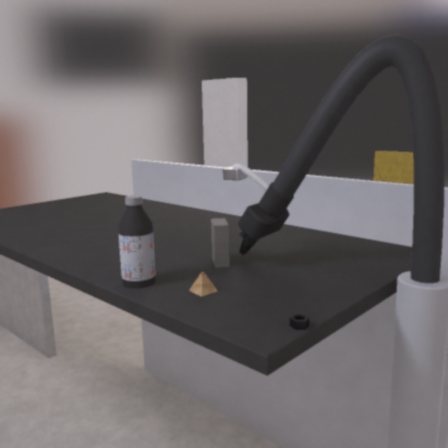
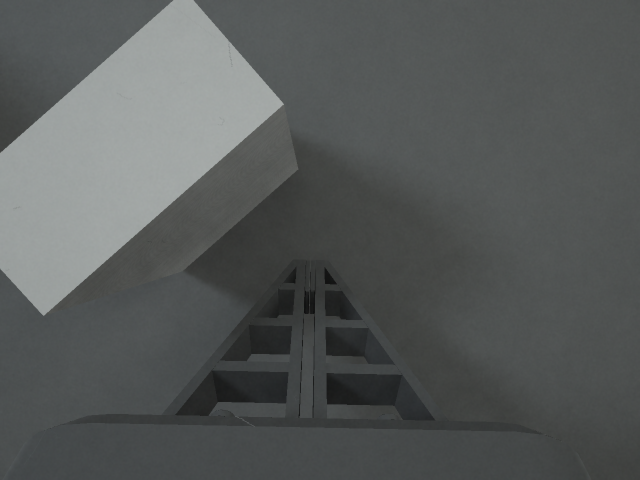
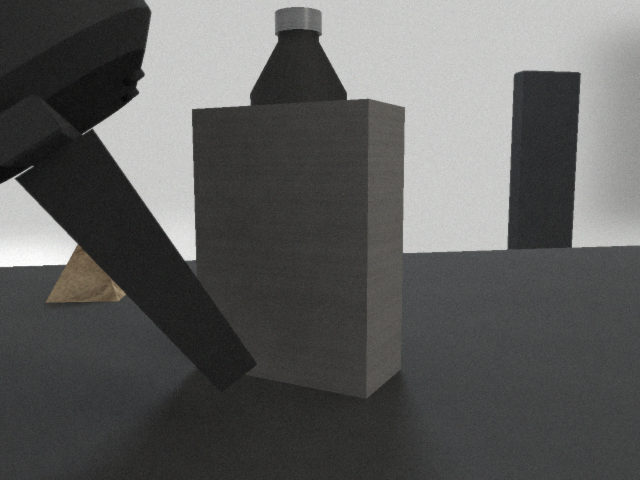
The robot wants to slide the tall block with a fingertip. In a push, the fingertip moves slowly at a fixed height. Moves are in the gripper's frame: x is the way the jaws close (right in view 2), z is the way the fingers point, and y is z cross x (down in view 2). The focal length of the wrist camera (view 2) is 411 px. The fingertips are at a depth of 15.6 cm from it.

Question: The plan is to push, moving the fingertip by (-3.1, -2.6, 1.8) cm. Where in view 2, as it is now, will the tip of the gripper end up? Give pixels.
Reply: (230, 186)

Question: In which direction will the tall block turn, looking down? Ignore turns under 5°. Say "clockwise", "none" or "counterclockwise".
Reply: counterclockwise

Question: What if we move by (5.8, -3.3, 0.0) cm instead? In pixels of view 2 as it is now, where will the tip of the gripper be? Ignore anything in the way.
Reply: (486, 200)

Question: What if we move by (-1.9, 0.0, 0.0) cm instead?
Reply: (259, 270)

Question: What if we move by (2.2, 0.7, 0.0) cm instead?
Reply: (367, 286)
